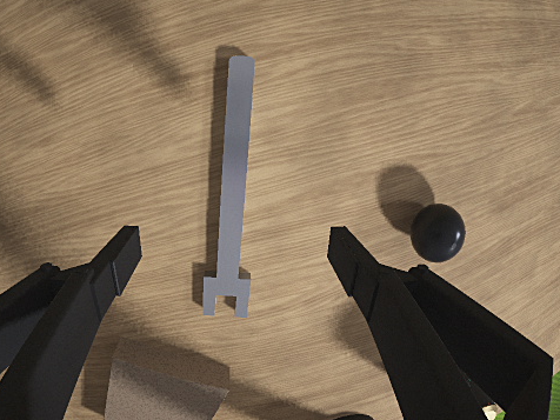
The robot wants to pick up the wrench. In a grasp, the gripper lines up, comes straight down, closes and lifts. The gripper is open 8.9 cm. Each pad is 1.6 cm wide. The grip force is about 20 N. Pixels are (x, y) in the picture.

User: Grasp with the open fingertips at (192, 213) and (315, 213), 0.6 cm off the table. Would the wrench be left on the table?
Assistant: No
